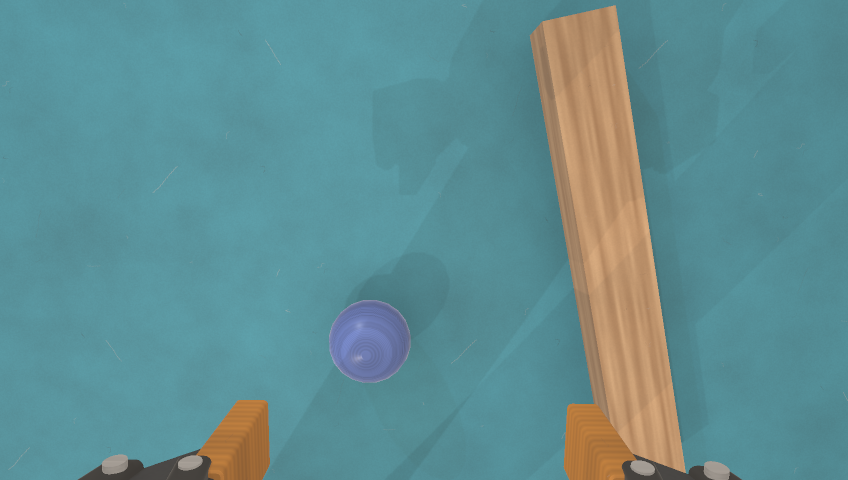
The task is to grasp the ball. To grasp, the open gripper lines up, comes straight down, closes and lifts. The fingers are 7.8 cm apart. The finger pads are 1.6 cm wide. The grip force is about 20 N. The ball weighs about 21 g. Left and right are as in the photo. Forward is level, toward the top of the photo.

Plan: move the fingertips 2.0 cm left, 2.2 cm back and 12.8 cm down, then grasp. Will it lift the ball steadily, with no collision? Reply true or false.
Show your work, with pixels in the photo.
Open fingertips: (303, 344) and (456, 346)
Their height above the table: 1.7 cm
Way in: clear.
The fingers overlap it by 2.4 cm from their tips.
Width at the pads: 4.0 cm
Once gripped, the pads press on it head-on.
Weight: about 21 g
Center of mass: (370, 340), 0.3 cm horizontally from the middle of where it's gripped
The pads can hold that.
Answer: true

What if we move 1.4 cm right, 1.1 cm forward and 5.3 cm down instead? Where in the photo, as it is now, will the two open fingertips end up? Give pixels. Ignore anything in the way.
(348, 330) and (564, 332)

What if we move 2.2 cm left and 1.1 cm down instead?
(204, 413) and (477, 416)

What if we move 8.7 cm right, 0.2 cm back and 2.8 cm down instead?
(569, 392) and (814, 395)

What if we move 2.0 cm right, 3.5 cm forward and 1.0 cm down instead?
(349, 293) and (634, 296)

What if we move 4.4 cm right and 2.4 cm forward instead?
(435, 346) and (737, 350)

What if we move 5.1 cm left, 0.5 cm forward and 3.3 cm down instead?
(139, 367) and (381, 370)
